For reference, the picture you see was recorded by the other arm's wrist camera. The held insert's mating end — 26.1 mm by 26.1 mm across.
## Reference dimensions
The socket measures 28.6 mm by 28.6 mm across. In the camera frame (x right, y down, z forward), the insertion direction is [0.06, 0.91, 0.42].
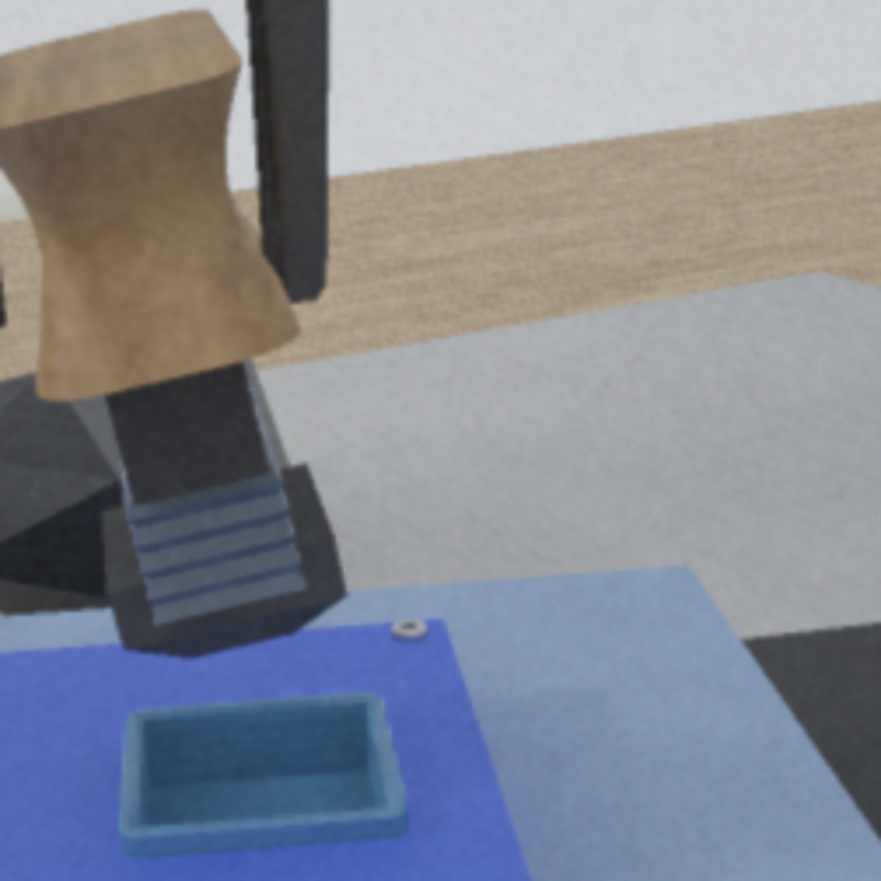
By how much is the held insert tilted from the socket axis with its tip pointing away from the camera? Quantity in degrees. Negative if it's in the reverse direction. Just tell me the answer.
2

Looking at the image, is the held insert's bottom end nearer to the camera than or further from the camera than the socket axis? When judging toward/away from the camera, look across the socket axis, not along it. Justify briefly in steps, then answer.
Tip at (237, 626), socket at (258, 757)
Gap along the axis ≈ 14.5 mm
Pushed straight in, it lands at (246, 733)
Its miss has a component of 24.8 px further from the camera
Scale that way ≈ 3.69 px/mm
Offset = 24.8 / 3.69 = 6.7 mm
Final answer: further

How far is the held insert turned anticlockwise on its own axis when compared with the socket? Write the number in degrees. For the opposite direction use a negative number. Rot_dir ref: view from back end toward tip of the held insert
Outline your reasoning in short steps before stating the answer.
Across its tip, its midline runs from (188, 638) to (287, 614)
Matched to the socket, that would run from (188, 636) to (287, 615)
So it's rolled about 3° anticlockwise
Final answer: 3

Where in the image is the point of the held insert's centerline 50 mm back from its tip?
(136, 218)

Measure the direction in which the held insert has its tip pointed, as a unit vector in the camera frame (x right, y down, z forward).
[0.21, 0.87, 0.44]

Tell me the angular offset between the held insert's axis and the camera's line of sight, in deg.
66°
